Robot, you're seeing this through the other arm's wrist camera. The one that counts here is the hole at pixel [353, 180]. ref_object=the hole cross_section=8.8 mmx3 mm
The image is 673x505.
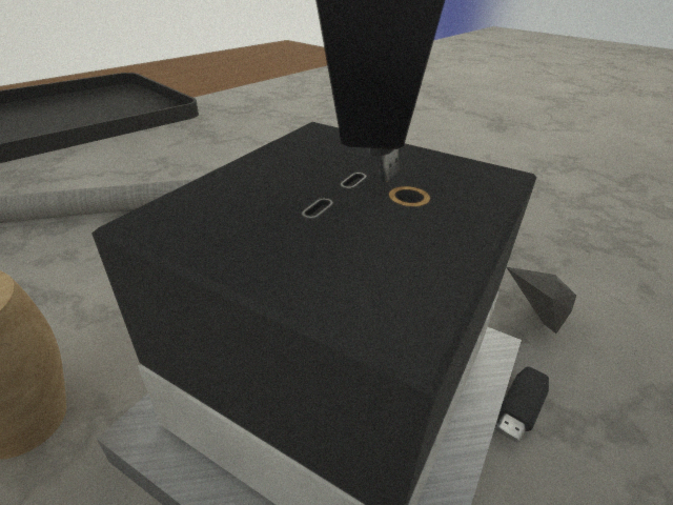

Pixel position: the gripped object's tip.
(389, 175)
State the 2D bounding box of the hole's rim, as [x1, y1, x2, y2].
[342, 173, 364, 187]
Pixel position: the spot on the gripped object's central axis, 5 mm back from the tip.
(387, 156)
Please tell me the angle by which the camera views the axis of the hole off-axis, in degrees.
64°
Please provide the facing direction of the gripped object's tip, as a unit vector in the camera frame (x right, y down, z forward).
[0.16, 0.85, 0.51]
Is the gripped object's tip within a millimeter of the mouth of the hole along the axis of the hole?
no
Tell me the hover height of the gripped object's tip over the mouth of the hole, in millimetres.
3.9 mm
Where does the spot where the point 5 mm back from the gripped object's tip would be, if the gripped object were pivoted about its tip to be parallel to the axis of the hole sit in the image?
(392, 156)
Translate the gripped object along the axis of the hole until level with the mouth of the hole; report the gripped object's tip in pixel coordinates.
(388, 190)
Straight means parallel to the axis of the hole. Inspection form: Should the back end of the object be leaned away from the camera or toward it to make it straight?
The back end should be leaned 4° toward the camera.
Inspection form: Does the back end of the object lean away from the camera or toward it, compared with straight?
The back end leans 4° away from the camera.
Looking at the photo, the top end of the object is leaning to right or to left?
left
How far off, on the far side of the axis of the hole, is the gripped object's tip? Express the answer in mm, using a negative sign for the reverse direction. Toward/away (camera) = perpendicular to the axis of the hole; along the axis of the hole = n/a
-4.1
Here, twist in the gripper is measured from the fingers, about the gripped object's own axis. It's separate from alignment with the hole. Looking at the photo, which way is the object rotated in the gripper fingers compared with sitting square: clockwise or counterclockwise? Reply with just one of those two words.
clockwise
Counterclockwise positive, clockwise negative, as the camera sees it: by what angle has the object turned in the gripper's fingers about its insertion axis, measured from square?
-23°
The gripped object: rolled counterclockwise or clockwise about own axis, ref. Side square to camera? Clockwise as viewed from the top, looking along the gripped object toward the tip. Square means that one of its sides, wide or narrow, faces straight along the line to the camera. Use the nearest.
clockwise
